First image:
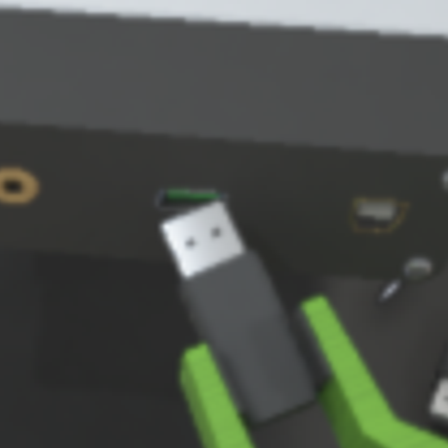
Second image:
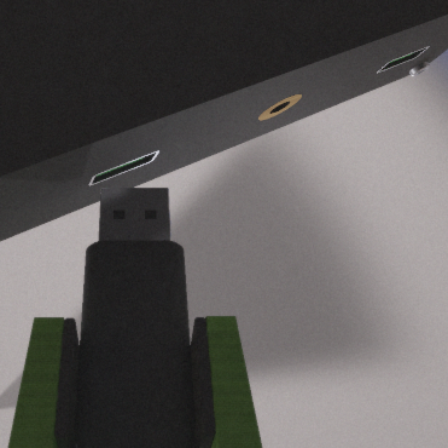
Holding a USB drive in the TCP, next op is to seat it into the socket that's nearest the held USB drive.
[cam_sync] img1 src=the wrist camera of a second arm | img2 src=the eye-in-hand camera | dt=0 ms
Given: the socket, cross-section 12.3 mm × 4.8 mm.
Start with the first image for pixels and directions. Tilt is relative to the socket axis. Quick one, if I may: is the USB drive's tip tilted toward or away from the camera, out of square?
Toward

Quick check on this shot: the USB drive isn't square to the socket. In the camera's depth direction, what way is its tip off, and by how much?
Toward the camera, 21°

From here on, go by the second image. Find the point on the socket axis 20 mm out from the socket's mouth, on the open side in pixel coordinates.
[174, 273]

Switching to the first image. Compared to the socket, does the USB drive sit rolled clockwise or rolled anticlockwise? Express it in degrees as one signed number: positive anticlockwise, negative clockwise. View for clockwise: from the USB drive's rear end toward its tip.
9

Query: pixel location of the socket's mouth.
[191, 200]

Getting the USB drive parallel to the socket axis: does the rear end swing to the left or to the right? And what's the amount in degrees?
left, 26°

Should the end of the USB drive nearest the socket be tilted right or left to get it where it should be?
right

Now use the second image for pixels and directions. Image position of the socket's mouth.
[124, 167]

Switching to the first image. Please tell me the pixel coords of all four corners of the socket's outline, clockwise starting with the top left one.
[161, 190], [225, 195], [221, 211], [159, 206]

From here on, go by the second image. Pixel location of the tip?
[134, 194]

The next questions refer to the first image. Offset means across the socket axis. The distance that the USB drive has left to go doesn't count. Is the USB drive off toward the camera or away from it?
toward

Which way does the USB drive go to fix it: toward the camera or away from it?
Away from the camera, 1.1 mm.

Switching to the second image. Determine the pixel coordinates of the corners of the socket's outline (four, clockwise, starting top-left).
[95, 175], [157, 151], [150, 161], [91, 184]

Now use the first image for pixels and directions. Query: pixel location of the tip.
[191, 216]

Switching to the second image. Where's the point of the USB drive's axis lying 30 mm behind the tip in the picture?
[135, 370]

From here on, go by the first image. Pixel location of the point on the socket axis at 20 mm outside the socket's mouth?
[187, 281]

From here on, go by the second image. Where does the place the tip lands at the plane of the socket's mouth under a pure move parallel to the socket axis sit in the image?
[123, 170]

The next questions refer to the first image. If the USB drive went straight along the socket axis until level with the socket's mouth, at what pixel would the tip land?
[192, 197]

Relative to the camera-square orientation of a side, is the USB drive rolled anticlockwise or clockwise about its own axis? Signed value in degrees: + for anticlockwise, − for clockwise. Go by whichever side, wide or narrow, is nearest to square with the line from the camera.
-10

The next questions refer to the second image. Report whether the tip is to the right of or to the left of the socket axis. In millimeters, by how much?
left, 0.3 mm
